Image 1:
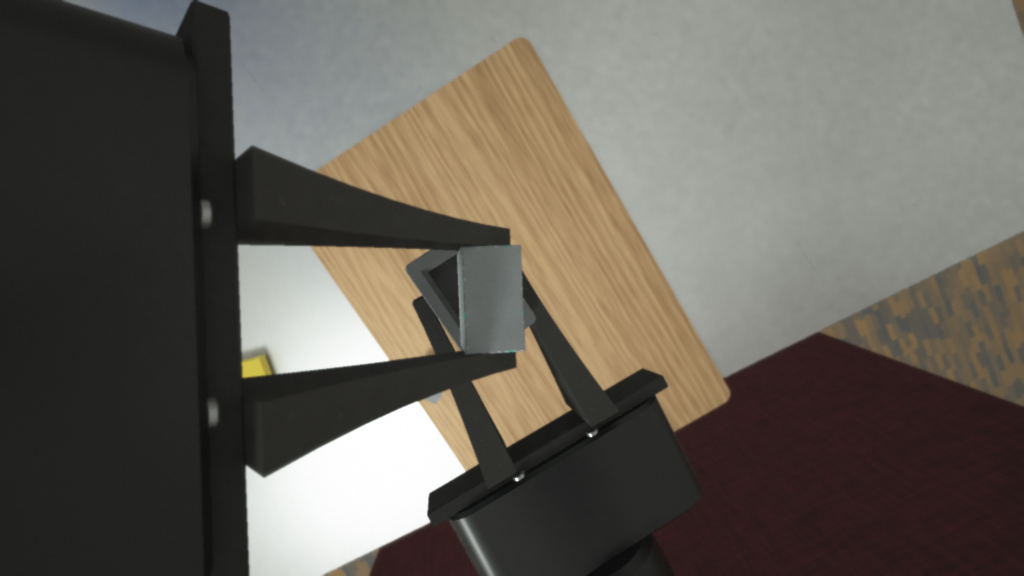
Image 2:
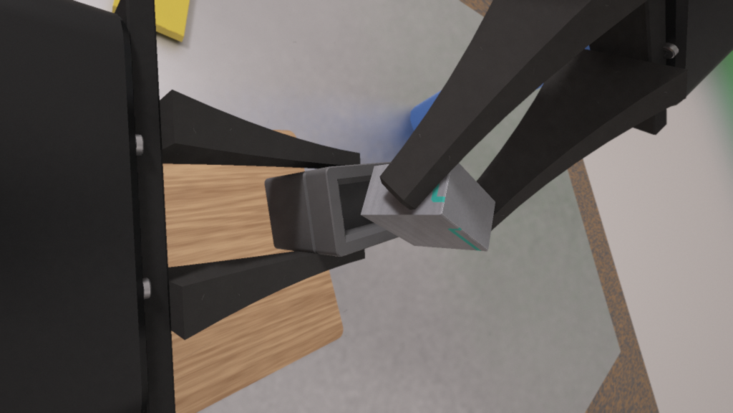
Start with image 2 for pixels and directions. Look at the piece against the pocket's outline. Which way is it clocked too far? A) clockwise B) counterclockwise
A
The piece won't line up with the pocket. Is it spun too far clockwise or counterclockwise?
It's spun 32° too far clockwise.
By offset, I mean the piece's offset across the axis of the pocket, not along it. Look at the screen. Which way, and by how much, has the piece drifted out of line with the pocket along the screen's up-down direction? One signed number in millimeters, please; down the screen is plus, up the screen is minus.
+2.0 mm
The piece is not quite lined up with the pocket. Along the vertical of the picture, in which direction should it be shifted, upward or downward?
Upward
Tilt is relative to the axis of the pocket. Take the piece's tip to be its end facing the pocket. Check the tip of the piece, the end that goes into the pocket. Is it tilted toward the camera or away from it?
Toward the camera
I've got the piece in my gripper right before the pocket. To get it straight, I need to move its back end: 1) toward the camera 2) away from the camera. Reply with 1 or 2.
1
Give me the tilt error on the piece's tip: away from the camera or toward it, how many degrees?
Toward the camera, 2°
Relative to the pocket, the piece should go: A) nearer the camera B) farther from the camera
B
